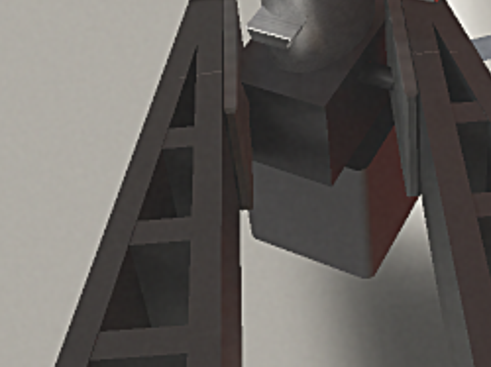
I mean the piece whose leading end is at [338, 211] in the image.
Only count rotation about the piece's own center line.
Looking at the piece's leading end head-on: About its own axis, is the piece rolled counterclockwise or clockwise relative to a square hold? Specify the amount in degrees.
counterclockwise, 30°
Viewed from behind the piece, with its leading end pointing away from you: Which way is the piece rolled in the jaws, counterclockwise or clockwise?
clockwise
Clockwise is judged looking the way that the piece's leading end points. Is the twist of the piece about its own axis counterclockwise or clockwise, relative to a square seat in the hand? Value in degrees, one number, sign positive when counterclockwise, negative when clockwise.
-30
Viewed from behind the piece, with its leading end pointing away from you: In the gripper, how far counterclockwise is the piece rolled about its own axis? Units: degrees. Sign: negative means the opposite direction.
-30
